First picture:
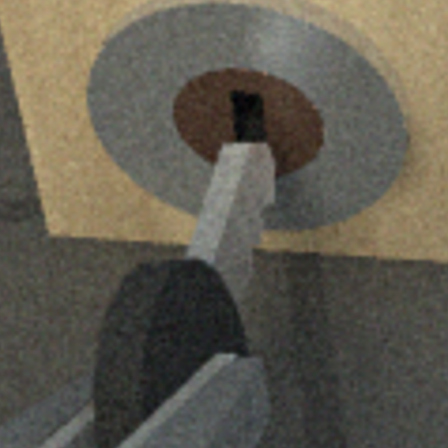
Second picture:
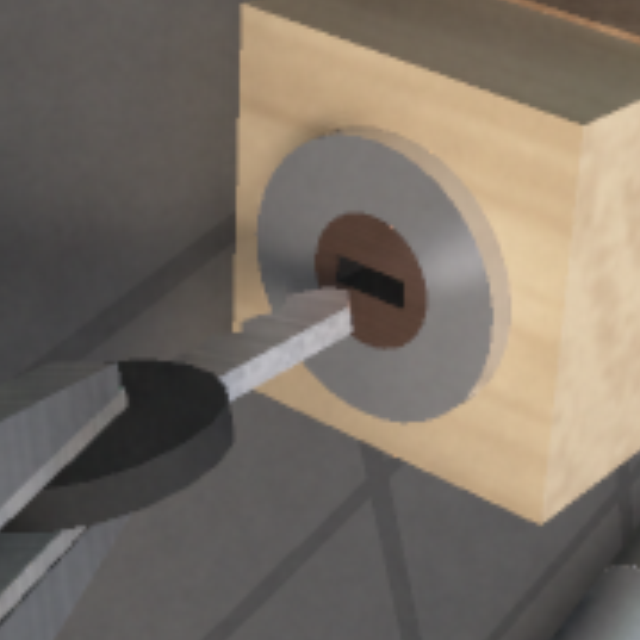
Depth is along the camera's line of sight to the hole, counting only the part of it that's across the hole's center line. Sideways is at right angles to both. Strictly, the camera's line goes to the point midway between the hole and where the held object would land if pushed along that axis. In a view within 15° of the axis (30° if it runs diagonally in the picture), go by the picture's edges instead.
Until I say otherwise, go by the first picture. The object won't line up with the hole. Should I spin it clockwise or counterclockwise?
Spin it 12.0° clockwise.
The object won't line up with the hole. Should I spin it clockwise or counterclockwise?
Spin it 12.0° clockwise.
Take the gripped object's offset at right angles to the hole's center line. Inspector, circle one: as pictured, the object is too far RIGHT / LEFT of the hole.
Right
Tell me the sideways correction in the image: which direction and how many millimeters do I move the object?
Left, 2 mm
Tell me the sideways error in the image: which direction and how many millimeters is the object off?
Right, 2 mm
